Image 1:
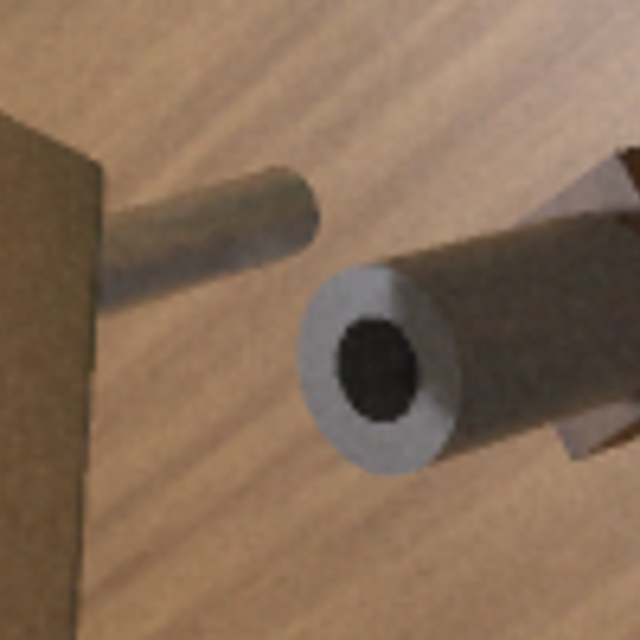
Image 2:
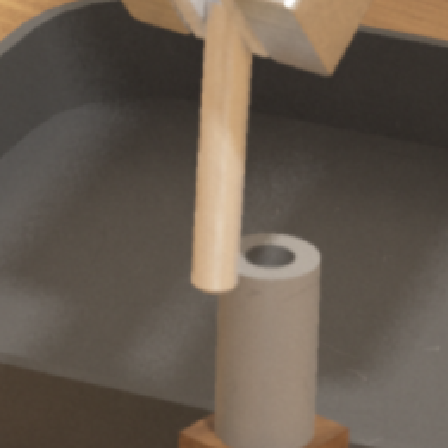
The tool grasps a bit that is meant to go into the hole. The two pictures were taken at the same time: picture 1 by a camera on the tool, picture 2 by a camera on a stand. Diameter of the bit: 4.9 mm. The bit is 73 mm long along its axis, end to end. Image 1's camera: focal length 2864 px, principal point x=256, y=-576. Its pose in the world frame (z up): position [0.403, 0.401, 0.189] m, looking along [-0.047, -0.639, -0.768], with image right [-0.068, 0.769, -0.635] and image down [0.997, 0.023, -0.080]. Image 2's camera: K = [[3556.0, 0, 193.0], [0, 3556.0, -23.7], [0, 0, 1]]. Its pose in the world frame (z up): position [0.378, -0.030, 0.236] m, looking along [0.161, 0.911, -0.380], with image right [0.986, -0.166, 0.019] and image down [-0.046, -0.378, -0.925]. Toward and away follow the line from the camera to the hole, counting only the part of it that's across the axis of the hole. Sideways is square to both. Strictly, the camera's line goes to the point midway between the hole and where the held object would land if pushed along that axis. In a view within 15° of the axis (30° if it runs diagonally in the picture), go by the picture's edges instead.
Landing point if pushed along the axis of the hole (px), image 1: x=291, y=209
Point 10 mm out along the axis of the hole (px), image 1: x=260, y=403
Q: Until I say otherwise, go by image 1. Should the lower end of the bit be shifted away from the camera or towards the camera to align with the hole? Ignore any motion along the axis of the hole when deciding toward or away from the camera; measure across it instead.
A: Towards
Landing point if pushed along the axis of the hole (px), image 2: x=213, y=288
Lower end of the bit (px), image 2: x=214, y=285
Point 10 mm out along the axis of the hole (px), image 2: x=272, y=172
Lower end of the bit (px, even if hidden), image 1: x=288, y=209
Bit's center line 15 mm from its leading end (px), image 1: x=115, y=262
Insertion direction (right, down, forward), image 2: [-0.02, 0.92, 0.38]
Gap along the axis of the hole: 0.3 mm
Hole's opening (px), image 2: x=269, y=256
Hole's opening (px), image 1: x=377, y=369
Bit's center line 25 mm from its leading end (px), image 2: x=227, y=66
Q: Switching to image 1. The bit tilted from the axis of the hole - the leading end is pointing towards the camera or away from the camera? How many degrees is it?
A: Away, 1°
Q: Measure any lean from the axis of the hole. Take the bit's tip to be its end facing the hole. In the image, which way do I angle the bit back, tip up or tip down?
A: Tip down
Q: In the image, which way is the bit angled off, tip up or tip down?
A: Tip up
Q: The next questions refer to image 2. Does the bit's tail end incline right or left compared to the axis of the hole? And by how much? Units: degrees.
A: Right, 2°
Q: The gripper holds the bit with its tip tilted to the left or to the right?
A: The tip is tilted to the left.
